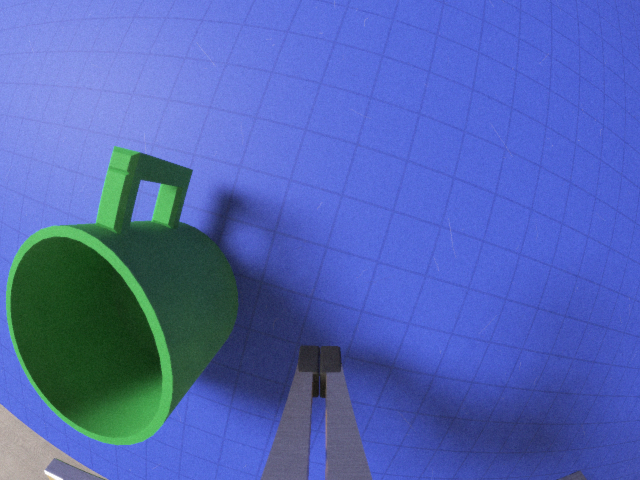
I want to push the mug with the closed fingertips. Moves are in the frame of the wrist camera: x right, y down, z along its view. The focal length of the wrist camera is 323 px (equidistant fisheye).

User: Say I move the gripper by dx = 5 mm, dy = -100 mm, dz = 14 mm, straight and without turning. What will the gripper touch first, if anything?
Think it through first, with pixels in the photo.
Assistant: Path of the gripper's tip: (319, 357) to (330, 133)
Height above the table: 32 mm to 10 mm
Nothing is in the way.
Answer: Nothing

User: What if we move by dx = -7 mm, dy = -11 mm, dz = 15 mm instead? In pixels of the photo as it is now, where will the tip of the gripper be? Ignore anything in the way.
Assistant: (304, 323)

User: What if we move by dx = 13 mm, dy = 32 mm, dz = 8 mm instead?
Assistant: (347, 411)

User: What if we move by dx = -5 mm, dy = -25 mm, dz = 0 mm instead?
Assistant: (308, 301)

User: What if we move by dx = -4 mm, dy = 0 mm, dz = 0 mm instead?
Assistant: (309, 358)

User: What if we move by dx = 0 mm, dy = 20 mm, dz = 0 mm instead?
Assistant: (319, 397)
